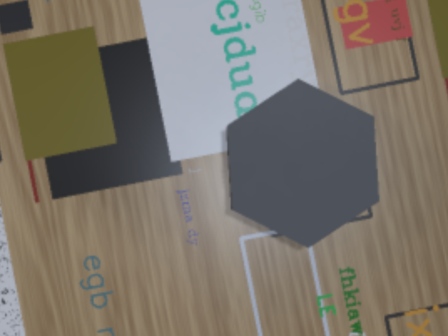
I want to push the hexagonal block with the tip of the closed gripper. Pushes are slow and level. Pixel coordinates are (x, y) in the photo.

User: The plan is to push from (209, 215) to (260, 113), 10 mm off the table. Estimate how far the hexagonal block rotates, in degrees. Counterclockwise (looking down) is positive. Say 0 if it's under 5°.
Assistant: -22
